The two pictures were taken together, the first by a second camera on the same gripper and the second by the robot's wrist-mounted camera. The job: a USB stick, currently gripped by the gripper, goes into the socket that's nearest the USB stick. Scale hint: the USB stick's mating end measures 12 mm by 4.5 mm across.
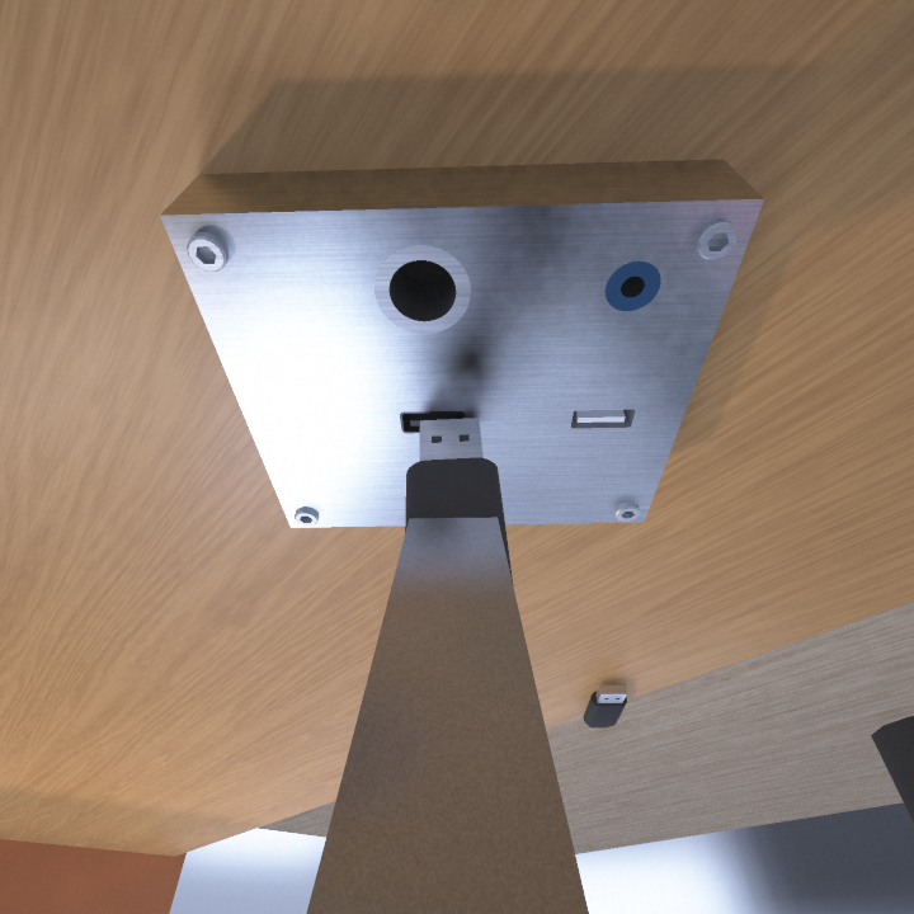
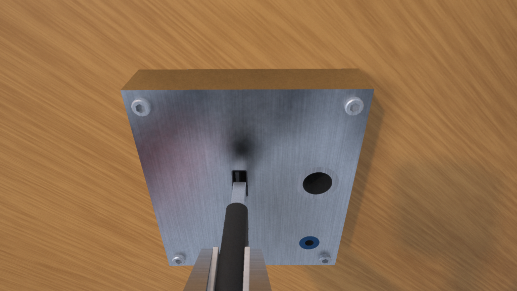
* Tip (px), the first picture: (449, 426)
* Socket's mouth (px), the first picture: (433, 422)
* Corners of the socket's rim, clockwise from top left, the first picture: (401, 413), (463, 412), (463, 430), (404, 431)
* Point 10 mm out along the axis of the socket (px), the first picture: (431, 457)
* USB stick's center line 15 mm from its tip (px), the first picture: (452, 483)
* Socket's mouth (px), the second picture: (239, 183)
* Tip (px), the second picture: (240, 193)
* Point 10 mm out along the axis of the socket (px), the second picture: (238, 202)
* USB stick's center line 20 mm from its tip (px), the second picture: (235, 237)
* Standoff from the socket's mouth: 1.4 mm
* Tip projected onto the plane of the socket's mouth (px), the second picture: (240, 190)
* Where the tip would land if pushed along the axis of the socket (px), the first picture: (449, 421)

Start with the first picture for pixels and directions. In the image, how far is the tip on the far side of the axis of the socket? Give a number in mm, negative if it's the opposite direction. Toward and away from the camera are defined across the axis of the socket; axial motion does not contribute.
-0.3

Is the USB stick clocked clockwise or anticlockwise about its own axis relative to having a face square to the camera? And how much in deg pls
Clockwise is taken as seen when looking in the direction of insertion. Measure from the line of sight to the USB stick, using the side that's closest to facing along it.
0°

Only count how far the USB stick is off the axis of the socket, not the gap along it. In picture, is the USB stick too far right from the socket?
Yes

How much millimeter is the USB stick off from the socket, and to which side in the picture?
3.4 mm to the right

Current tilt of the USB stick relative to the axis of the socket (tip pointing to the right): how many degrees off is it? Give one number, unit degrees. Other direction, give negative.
-3

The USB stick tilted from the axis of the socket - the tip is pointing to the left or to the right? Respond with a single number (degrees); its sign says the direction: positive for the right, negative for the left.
-3

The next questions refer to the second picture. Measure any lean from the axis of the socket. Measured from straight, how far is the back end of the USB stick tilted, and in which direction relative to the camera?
3°, away from the camera

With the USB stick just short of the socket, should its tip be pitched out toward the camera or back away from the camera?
Back away from the camera
